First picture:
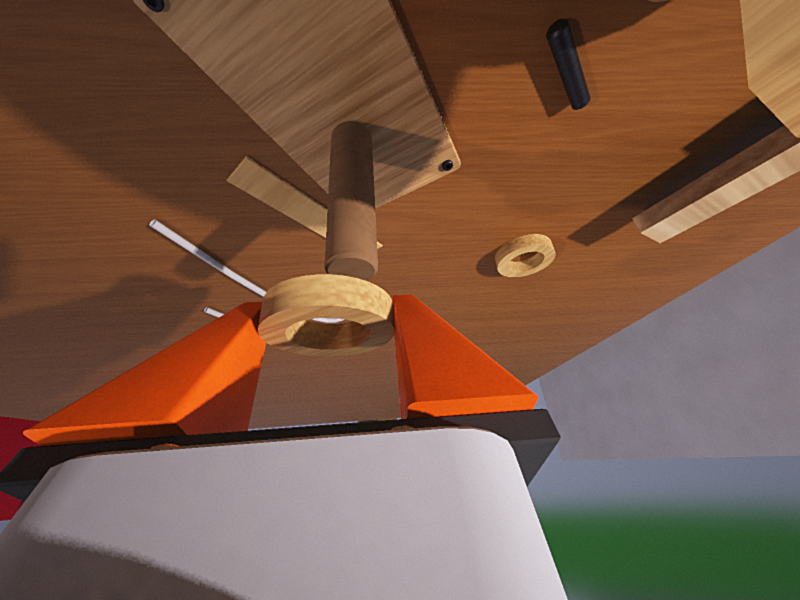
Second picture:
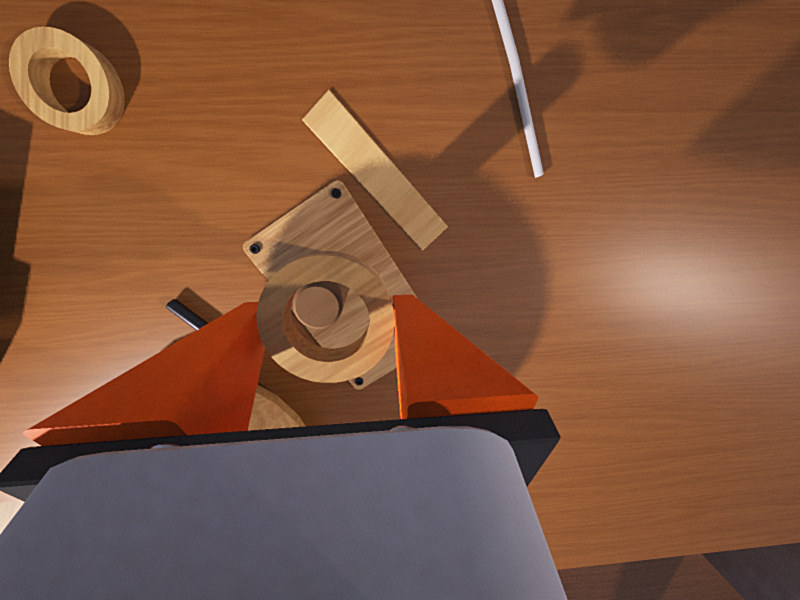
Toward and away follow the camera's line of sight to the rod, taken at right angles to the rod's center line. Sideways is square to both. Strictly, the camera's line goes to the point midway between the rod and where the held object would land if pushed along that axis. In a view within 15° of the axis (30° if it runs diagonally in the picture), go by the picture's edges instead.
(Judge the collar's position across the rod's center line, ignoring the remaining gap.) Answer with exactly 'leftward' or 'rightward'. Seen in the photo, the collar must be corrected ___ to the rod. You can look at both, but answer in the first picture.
rightward
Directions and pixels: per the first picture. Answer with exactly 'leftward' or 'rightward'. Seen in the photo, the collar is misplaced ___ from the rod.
leftward
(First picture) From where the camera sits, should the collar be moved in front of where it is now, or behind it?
in front
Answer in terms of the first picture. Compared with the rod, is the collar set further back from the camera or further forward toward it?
Further back
